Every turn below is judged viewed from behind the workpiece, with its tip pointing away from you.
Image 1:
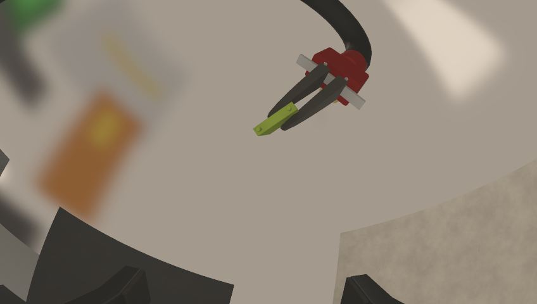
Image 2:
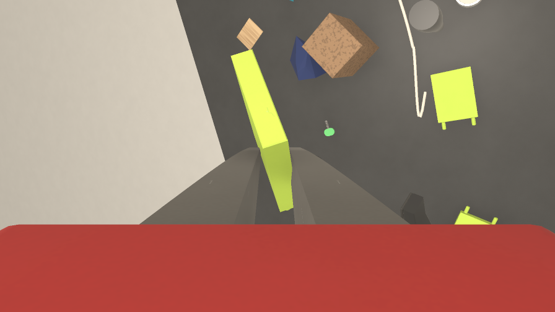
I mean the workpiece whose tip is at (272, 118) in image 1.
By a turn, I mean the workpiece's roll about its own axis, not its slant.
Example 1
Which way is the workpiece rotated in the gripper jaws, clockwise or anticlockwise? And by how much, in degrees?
17 deg anticlockwise
